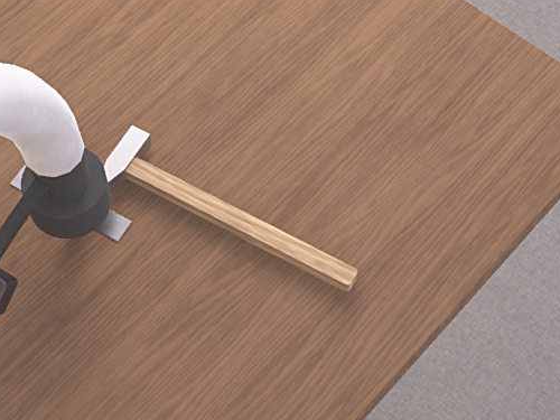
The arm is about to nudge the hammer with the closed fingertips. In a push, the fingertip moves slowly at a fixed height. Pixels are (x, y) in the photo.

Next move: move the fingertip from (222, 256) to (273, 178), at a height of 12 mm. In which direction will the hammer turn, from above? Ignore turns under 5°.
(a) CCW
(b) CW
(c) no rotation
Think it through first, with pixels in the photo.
In the photo, it goes mostly up.
The center of mass is at (142, 170).
The push's line passes right of the center of mass.
Pushing up, right of the center of mass, turns it counterclockwise.
Answer: a
